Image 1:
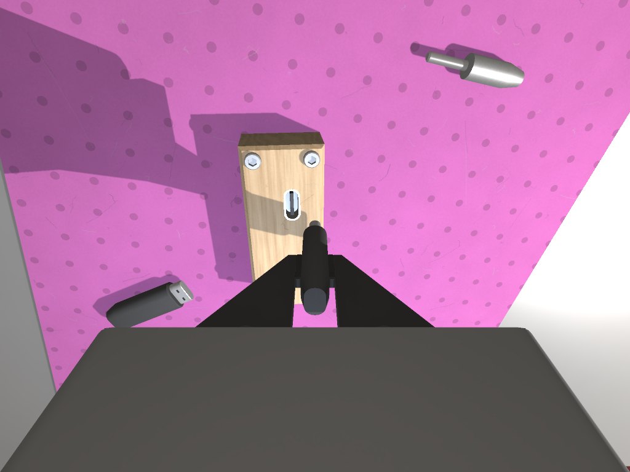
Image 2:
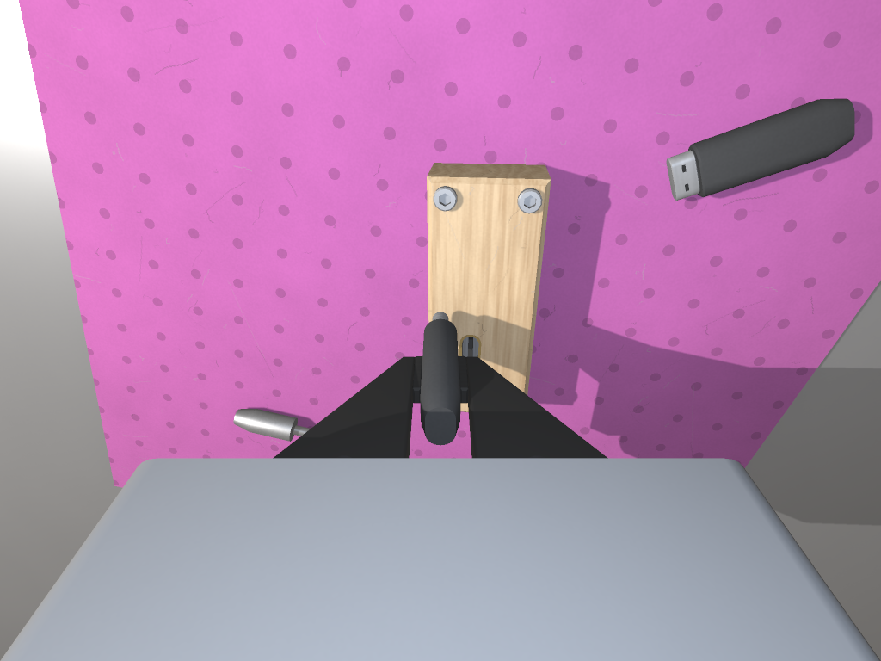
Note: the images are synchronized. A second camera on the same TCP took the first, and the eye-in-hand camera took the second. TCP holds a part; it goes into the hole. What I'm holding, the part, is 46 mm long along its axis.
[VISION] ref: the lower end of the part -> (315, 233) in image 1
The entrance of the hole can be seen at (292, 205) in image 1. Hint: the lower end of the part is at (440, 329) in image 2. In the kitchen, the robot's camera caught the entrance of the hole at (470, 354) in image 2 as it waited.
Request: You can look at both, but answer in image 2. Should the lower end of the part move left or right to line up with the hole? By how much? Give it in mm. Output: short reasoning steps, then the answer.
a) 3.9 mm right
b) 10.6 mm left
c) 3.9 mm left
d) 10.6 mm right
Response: Leading end at (440, 329), hole at (470, 354)
Gap along the axis ≈ 5.0 mm
Pushed straight in, it lands at (441, 322)
Its miss has a component of 32.1 px left
Scale that way ≈ 3.03 px/mm
Offset = 32.1 / 3.03 = 10.6 mm
So: d
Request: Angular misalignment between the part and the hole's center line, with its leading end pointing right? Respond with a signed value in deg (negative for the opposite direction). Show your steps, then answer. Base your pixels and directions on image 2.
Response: Leading end at (440, 329)
30 mm back along its center line: (440, 386)
If it were straight, that would be at (429, 386)
The difference has a component of 11.0 px right
At about 3.77 px/mm, that's 11.0 / 3.77 = 2.9 mm
Its back end leans asin(2.9 / 30) = 6° that way, so its leading end points left
So: -6
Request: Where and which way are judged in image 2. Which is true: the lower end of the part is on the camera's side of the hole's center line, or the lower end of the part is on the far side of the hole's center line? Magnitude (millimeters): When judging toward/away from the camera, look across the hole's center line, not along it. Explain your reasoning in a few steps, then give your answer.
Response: Image 2: leading end at (440, 329), hole at (470, 354)
Image 1: leading end at (315, 233), hole at (292, 205)
Let g be the gap along the axis, d the offset away from image 2's camera, and s the offset to the right in image 2
s ≈ -10.6 mm
In image 2 it looks -6.8 mm out along the axis: 0.54 g + 0.84 d + 0.05 s = -6.8
In image 1 it looks 13.2 mm out along the axis: 0.43 g - 0.89 d - 0.14 s = 13.2
Solving: g = 5.1 mm, d = -10.7 mm
So: Camera's side, 10.7 mm
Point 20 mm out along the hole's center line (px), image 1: (294, 227)
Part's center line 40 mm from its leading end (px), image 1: (315, 290)
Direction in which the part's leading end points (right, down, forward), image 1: [0.00, -0.51, 0.86]
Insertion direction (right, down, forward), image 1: [-0.10, -0.51, 0.86]
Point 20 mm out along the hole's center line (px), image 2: (467, 389)
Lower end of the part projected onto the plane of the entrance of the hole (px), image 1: (313, 227)
